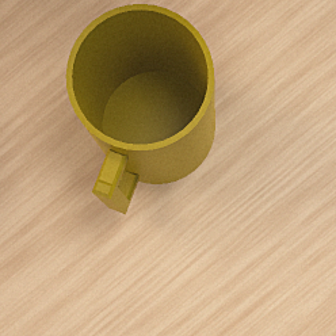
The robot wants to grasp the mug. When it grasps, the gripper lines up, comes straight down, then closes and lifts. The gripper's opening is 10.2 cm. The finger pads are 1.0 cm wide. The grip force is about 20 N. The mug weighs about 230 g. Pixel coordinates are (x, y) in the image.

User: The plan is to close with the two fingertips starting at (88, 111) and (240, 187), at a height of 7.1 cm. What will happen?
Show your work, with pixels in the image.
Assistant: Way in: a finger hits the mug at (75, 106).
Answer: A finger hits the mug on the way in.
